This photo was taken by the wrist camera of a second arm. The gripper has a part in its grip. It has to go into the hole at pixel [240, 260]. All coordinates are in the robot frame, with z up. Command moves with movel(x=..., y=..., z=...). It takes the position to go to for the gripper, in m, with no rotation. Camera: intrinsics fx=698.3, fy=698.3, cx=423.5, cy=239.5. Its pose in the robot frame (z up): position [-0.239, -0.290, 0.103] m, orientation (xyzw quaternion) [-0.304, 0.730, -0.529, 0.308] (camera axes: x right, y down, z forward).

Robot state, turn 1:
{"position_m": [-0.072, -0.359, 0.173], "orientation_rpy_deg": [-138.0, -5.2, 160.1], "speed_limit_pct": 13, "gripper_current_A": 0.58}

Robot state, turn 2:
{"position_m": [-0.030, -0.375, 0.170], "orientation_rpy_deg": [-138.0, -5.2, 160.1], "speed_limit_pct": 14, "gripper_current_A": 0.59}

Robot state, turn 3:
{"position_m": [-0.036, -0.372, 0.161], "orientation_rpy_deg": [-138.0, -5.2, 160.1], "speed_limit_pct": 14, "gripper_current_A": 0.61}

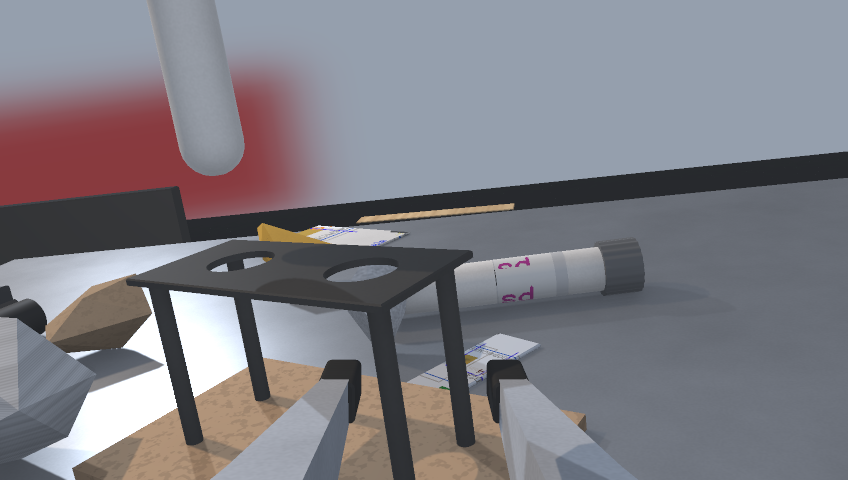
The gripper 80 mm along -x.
movel(x=-0.116, y=-0.372, z=0.161)

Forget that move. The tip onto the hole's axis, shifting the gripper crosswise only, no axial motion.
movel(x=-0.051, y=-0.367, z=0.161)

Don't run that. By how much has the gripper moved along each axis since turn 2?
[-0.006, 0.003, -0.009]
